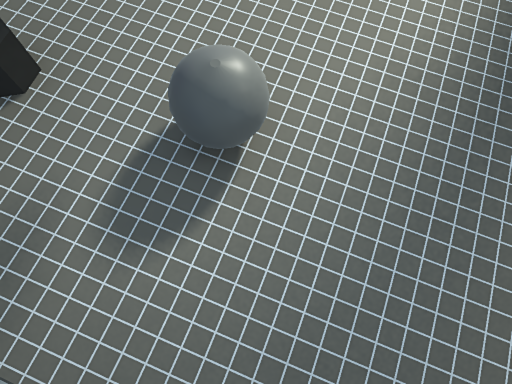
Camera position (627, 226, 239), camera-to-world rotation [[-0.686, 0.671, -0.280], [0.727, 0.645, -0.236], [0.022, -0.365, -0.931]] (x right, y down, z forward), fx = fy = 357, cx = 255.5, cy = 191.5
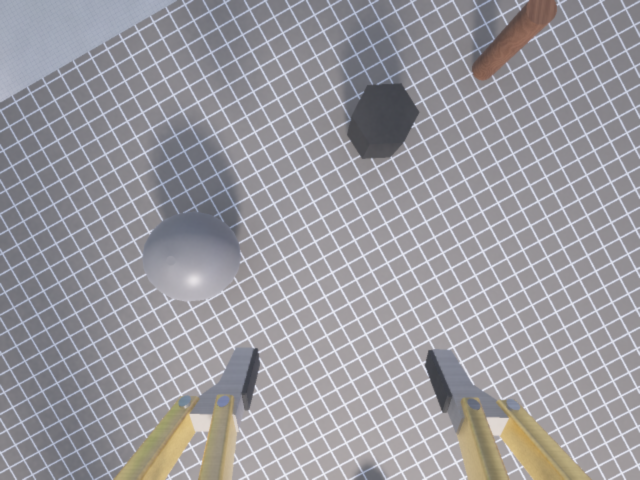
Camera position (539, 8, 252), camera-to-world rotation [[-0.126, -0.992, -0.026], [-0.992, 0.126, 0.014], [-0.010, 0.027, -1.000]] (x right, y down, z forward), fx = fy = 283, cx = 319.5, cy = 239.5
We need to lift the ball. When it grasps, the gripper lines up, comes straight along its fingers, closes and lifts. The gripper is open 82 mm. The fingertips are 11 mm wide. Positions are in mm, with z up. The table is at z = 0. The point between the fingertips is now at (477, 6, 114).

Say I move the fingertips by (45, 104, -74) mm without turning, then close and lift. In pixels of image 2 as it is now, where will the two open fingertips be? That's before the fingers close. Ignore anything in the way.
(137, 271) and (245, 272)

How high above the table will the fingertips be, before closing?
40 mm

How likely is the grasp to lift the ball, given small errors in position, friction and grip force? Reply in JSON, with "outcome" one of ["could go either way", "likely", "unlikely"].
{"outcome": "likely"}

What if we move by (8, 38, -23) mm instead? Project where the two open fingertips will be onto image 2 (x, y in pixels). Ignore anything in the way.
(200, 333) and (343, 334)

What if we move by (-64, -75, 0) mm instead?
(425, 464) and (592, 466)
